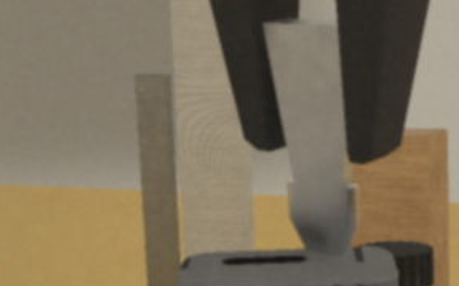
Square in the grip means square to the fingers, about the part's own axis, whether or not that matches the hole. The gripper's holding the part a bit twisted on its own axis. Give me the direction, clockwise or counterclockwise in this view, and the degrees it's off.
Counterclockwise, 7°

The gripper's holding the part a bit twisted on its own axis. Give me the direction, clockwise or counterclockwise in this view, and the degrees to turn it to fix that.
Clockwise, 7°

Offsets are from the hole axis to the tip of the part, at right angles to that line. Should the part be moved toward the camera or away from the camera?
toward the camera

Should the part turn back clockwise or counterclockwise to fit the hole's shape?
counterclockwise

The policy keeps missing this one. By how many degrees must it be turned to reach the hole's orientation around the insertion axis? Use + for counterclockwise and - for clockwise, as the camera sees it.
31°

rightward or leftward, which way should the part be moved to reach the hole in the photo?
leftward

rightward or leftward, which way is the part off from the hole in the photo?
rightward

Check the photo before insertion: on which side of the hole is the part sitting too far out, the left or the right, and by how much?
The right, 10.7 mm
